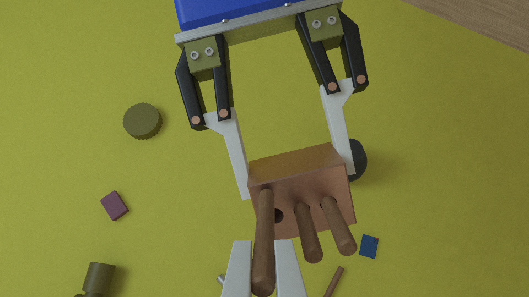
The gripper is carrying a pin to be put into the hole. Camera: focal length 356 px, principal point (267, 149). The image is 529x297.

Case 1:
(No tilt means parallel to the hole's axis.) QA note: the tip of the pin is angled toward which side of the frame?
Right
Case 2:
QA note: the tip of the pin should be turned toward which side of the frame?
Left
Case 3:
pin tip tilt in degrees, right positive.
2
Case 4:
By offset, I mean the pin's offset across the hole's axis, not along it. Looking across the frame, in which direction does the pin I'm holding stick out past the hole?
To the left.
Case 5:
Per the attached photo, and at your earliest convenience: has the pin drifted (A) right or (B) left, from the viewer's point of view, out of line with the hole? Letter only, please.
B
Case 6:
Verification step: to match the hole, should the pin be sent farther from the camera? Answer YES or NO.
YES
